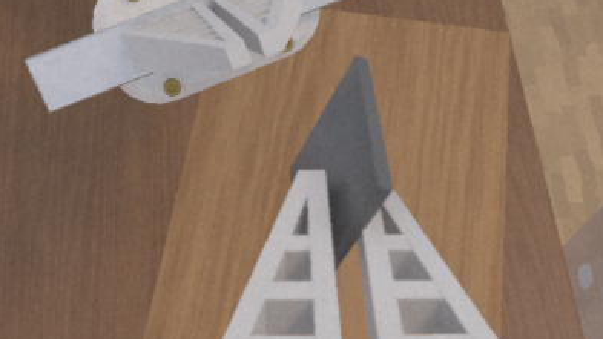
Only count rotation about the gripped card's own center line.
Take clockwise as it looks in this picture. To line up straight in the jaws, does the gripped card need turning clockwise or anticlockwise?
anticlockwise
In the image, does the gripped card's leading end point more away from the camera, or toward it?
away
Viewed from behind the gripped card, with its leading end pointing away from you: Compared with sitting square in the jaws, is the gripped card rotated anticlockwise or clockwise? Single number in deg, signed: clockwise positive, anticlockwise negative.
24
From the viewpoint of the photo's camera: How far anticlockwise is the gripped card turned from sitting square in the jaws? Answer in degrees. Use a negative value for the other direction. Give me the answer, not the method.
-24
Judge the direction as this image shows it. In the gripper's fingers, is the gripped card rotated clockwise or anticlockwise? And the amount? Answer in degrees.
clockwise, 24°
